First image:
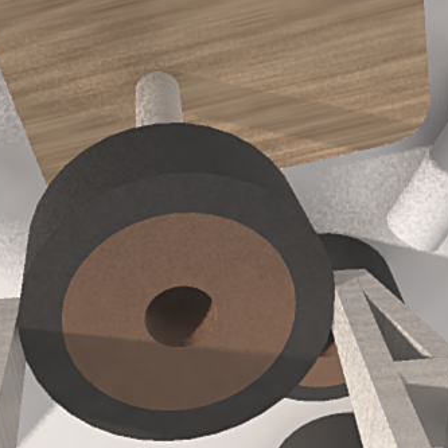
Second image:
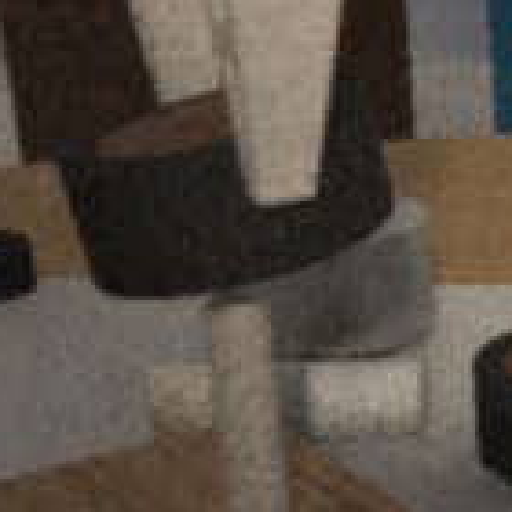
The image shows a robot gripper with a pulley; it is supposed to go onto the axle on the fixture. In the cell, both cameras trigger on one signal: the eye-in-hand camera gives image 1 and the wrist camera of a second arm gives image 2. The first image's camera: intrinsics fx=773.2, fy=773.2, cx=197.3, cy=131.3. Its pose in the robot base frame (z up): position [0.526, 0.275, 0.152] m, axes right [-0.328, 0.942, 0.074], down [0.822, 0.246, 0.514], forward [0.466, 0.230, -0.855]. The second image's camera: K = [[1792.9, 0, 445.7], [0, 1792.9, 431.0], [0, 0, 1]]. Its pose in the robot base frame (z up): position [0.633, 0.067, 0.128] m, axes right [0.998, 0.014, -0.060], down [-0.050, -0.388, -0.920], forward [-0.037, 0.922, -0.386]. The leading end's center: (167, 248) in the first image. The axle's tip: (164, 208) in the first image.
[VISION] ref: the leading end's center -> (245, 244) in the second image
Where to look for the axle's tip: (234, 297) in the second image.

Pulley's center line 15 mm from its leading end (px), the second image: (216, 138)
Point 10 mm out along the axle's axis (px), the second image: (226, 227)
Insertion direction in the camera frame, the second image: [0.06, 0.92, 0.39]
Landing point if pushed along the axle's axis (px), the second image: (251, 294)
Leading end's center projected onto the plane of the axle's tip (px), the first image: (166, 220)
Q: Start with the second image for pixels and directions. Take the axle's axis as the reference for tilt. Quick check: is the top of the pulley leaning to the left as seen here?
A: Yes.
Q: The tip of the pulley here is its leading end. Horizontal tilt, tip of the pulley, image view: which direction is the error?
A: Right
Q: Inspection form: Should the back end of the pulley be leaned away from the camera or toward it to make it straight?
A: The back end should be leaned 2° toward the camera.
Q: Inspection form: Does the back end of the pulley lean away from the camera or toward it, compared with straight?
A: The back end leans 2° away from the camera.
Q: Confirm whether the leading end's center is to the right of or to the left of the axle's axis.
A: Right
